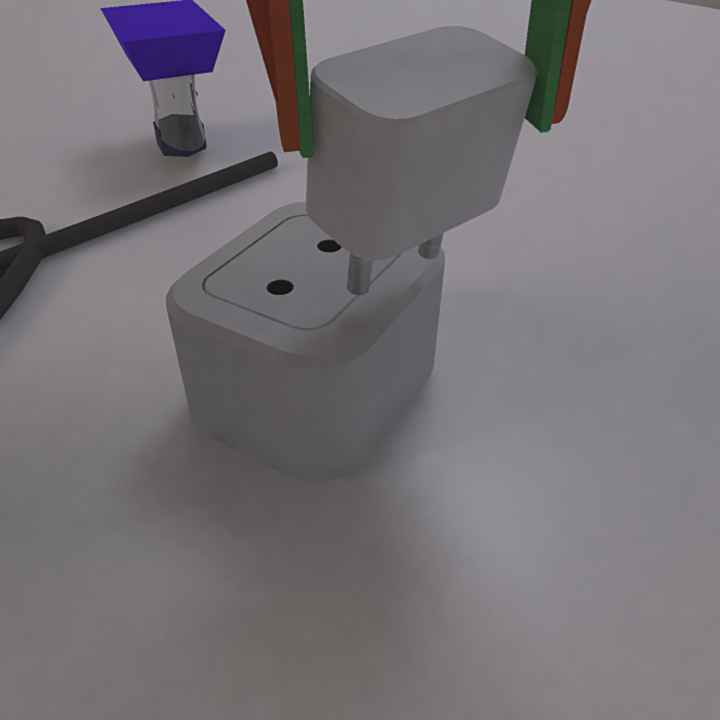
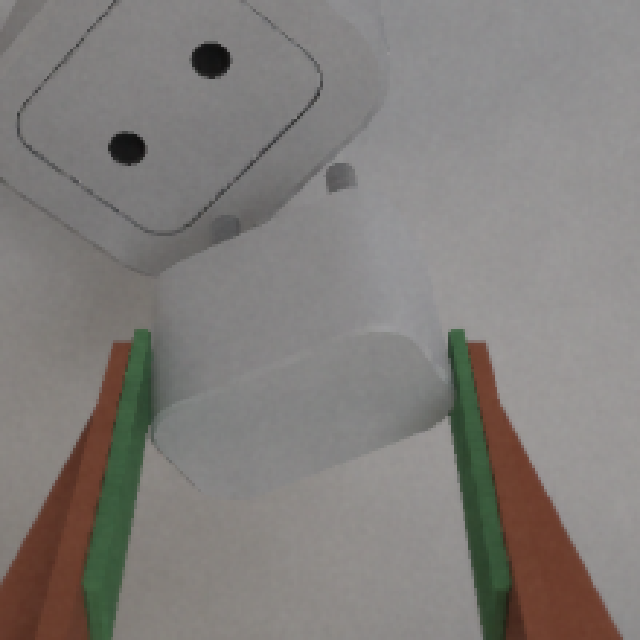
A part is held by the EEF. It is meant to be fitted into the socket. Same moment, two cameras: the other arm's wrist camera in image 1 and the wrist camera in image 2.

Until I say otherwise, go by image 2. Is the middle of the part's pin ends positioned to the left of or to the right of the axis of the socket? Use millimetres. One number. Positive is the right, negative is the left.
+17.2

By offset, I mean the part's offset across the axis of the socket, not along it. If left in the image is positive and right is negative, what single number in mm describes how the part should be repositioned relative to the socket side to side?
+17.2 mm

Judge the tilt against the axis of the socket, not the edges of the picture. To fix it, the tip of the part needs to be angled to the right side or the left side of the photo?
It needs to be angled to the right side.

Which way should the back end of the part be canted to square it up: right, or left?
It should be canted left.

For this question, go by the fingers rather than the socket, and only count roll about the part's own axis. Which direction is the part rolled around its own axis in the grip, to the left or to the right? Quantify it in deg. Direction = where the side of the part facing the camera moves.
Left, 28 degrees

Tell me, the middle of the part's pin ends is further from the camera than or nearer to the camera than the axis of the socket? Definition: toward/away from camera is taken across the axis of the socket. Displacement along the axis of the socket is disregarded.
Further

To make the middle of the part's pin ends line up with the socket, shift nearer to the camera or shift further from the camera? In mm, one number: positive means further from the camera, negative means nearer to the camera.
-11.5

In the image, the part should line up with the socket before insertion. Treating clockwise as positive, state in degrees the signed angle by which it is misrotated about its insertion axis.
+20°

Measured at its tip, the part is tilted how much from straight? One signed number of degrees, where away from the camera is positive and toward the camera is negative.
-8°

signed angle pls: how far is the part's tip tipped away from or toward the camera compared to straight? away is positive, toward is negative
-8°
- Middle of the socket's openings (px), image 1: (305, 265)
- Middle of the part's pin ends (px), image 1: (394, 271)
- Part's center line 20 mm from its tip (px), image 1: (408, 186)
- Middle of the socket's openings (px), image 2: (168, 105)
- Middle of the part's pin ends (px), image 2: (281, 198)
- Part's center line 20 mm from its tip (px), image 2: (291, 294)
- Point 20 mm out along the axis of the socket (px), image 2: (157, 175)
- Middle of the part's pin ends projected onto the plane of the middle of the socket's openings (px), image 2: (281, 181)
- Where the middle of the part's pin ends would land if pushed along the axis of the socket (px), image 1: (393, 291)
